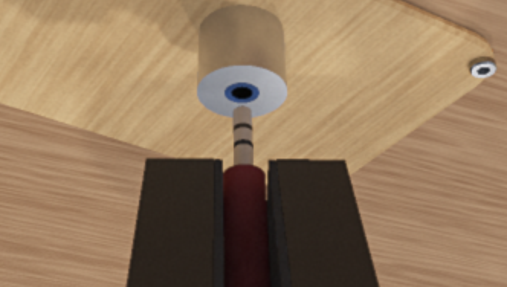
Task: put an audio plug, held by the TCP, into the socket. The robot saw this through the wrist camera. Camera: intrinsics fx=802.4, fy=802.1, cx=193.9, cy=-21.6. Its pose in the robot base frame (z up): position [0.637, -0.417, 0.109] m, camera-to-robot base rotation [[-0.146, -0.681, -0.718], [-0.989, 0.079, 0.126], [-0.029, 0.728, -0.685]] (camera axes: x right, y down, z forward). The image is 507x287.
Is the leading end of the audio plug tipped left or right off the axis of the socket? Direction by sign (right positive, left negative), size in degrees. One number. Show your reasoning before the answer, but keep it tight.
Leading end at (242, 109)
30 mm back along its center line: (246, 264)
If it were straight, that would be at (244, 267)
The difference has a component of 1.6 px right
At about 6.3 px/mm, that's 1.6 / 6.3 = 0.3 mm
Its rear end leans asin(0.3 / 30) = 1° that way, so its leading end points left
Answer: -1
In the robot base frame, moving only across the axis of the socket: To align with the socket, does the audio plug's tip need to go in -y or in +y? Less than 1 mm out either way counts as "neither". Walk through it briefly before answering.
Move right ≈ 0.0 mm, along [-0.10, -1.00, 0.00]
Move away from the camera ≈ 3.3 mm, along [-1.00, 0.10, 0.00]
y: 0.0 × -1.0 + 3.3 × 0.1 = 0.3 mm
Answer: neither
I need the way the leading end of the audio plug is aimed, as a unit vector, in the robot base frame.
[-0.04, 0.01, -1.00]
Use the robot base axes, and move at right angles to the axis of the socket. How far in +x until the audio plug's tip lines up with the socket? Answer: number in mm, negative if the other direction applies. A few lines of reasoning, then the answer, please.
Move right ≈ 0.0 mm, along [-0.10, -1.00, 0.00]
Move away from the camera ≈ 3.3 mm, along [-1.00, 0.10, 0.00]
x: 0.0 × -0.1 + 3.3 × -1.0 = -3.3 mm
Answer: -3.3
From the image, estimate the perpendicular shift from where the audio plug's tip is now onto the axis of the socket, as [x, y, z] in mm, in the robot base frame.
[-3.3, 0.4, 0.0]
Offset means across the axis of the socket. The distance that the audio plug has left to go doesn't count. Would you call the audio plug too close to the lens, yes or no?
Yes
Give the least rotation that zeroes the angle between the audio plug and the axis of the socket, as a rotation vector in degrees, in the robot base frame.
[-1, -2, 0]
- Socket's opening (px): (241, 92)
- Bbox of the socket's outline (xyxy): [231, 86, 252, 99]
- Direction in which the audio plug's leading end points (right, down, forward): [0.02, -0.70, 0.71]
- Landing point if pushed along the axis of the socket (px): (242, 82)
